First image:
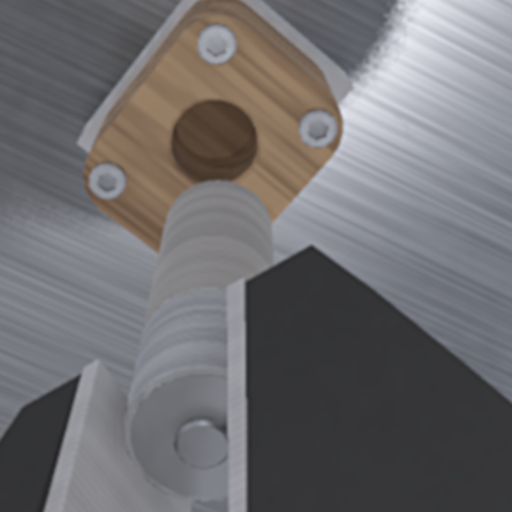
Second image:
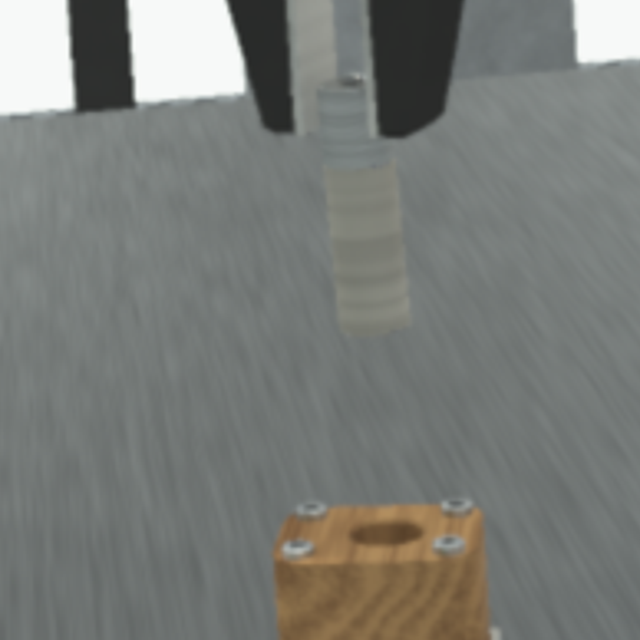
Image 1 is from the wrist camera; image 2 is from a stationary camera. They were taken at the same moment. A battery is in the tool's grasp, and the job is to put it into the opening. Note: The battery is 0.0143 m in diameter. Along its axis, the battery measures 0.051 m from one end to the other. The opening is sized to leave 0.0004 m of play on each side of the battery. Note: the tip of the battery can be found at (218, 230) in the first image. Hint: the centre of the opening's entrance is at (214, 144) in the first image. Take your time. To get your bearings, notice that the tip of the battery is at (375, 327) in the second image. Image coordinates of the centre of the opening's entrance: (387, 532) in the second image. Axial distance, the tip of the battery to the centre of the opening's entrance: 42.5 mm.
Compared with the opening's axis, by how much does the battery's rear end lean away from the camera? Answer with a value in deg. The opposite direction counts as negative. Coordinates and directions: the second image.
0
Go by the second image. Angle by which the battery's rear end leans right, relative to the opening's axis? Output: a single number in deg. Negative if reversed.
-2
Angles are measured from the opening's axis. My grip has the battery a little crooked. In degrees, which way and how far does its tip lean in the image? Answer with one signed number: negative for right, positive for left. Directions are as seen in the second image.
-2°
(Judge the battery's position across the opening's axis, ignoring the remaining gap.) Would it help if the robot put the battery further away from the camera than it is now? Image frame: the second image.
Yes
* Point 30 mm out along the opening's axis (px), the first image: (212, 198)
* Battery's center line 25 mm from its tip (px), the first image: (212, 313)
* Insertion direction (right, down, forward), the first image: [0.04, -0.43, 0.90]
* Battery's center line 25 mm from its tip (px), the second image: (363, 204)
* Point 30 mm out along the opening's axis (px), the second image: (377, 387)
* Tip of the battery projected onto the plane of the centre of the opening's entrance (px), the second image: (388, 533)
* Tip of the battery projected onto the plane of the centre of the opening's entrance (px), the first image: (219, 145)
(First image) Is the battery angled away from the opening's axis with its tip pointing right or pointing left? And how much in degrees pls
1° right
